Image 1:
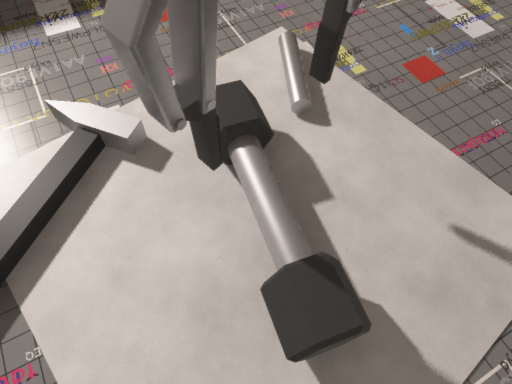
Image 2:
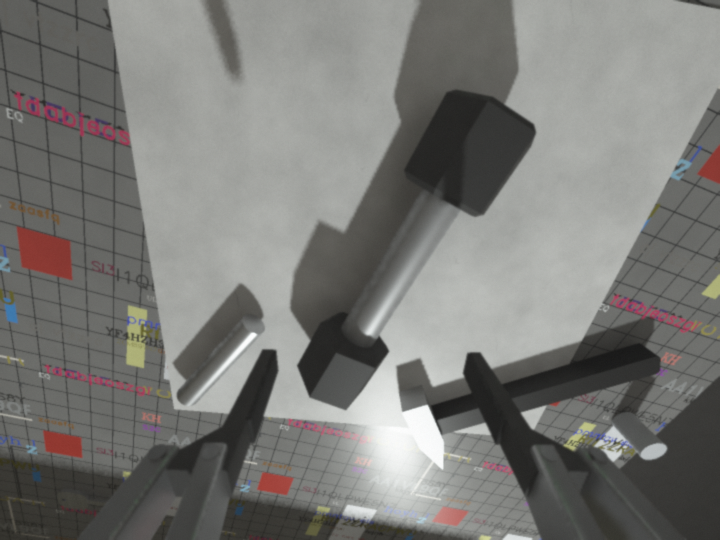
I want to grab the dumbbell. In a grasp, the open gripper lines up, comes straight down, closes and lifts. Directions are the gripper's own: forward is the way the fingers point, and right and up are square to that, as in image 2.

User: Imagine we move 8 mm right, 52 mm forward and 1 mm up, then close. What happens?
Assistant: It slips out of the fingers as they lift.

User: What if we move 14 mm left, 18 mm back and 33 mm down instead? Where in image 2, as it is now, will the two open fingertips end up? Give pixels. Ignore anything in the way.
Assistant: (243, 445) and (435, 446)

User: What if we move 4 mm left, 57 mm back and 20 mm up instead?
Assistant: (201, 454) and (539, 456)

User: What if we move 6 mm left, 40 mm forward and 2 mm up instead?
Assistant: (284, 309) and (431, 312)

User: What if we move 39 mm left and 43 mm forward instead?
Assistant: (228, 308) and (374, 311)

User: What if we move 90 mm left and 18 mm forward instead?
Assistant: (105, 332) and (277, 335)

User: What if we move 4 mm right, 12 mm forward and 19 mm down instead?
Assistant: (294, 373) and (458, 375)

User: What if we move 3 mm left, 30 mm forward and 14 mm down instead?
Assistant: (287, 343) and (436, 345)
